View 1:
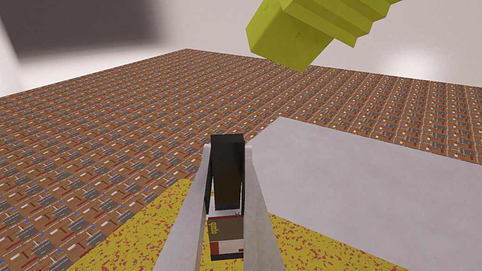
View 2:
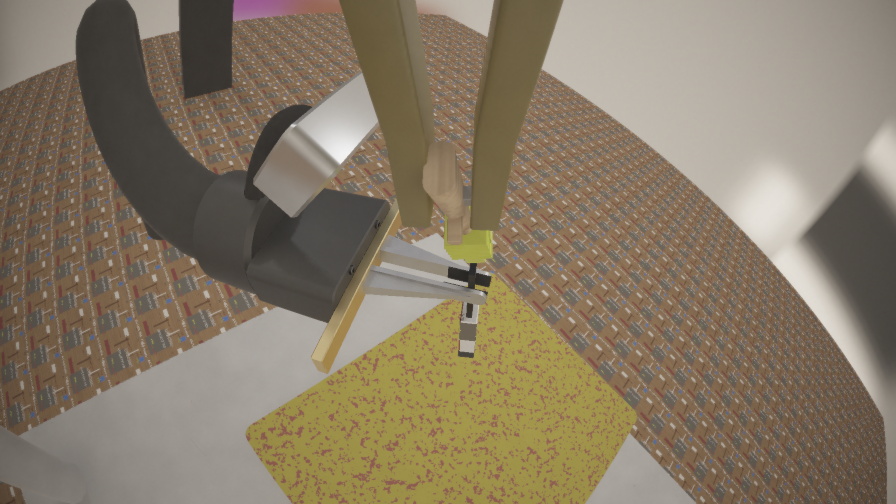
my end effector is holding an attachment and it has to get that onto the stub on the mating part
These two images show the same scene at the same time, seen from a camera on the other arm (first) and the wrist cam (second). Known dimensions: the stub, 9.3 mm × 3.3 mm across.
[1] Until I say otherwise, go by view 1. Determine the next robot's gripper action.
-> Tilt the attachment's back end 28° to the left and 4° further from the camera, pivoting on its leading end. Turn it 4° clockwise, as seen from its back end. Shift the attachment 10.1 mm to the left and 2.8 mm nearer to the camera. Then push it straight on.
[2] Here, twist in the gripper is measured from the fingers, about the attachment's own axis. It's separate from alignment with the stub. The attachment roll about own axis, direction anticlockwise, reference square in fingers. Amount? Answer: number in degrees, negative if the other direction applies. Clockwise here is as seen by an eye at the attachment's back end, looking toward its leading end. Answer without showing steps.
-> 2
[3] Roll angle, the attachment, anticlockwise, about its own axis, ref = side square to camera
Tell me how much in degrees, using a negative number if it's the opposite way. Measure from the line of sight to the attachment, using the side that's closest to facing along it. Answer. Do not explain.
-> 33
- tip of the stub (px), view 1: (227, 138)
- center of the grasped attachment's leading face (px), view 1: (273, 51)
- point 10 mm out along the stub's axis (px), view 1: (227, 111)
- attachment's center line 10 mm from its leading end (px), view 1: (303, 13)
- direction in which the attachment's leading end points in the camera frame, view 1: [-0.50, 0.54, 0.68]
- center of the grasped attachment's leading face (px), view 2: (475, 246)
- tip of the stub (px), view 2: (472, 267)
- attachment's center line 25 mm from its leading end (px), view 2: (466, 226)
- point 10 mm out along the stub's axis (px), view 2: (473, 253)
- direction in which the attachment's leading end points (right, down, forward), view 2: [0.20, 0.28, 0.94]
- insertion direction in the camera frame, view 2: [0.00, 0.68, 0.73]
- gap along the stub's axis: 25.7 mm
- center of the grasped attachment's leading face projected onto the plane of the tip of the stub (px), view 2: (473, 284)
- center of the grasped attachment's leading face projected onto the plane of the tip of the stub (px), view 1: (262, 133)
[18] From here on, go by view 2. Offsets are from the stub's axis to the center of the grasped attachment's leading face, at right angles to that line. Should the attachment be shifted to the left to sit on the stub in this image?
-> Yes
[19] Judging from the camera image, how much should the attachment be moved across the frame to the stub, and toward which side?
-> 0.7 mm toward the left
